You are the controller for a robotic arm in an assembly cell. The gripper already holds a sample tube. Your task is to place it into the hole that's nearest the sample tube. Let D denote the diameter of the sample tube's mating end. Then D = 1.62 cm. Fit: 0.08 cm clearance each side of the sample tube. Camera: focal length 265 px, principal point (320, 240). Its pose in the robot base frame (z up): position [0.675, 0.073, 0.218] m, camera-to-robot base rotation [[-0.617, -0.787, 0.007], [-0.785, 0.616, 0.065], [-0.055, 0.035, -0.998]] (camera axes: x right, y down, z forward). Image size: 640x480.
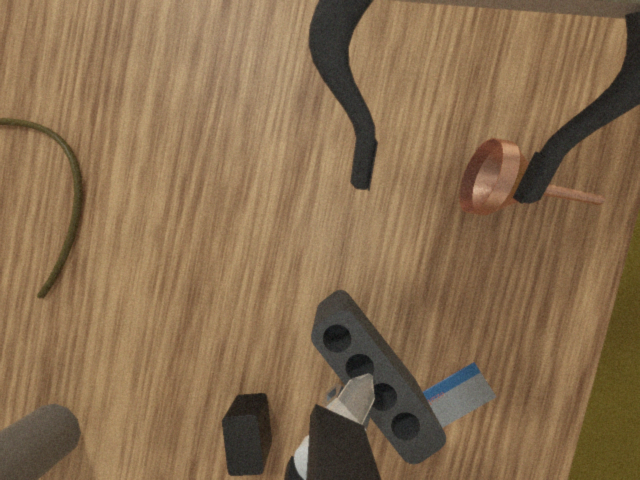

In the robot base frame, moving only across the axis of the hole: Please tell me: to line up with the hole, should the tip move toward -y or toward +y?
+y
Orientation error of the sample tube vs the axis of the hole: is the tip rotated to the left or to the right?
right
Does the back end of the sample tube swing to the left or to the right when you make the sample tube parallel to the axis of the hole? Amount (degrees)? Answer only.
right, 28°
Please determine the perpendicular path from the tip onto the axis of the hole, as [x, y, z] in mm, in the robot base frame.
[5.1, 2.6, 0.0]
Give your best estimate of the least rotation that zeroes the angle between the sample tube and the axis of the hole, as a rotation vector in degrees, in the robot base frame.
[26, -11, 0]
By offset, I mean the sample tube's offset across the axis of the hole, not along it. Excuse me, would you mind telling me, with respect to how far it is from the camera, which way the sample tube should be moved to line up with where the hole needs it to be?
Nearer the camera
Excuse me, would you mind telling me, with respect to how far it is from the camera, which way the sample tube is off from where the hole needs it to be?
Too far from the camera
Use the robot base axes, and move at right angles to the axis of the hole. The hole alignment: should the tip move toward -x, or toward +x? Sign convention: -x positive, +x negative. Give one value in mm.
-5.1
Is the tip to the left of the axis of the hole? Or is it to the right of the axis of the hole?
right
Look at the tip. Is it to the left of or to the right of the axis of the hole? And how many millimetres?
right, 4.6 mm
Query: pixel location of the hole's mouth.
(359, 367)
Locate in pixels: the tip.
(369, 376)
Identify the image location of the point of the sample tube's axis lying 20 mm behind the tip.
(356, 398)
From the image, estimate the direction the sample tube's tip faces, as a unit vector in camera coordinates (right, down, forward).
[0.50, -0.14, 0.85]
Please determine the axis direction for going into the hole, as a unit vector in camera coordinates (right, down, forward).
[0.06, -0.03, 1.00]
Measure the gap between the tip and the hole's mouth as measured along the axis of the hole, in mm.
5.3 mm
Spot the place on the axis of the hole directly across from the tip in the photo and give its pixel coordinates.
(360, 372)
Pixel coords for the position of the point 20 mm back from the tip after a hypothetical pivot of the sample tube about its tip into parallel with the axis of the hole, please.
(374, 397)
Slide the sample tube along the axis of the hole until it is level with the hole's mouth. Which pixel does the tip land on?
(368, 372)
